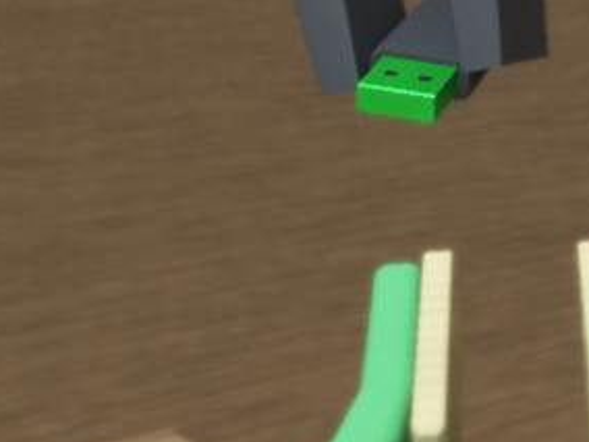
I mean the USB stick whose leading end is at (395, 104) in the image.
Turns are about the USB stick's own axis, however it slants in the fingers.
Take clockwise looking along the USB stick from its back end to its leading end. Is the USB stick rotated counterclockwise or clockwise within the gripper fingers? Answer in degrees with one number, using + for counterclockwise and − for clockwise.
19
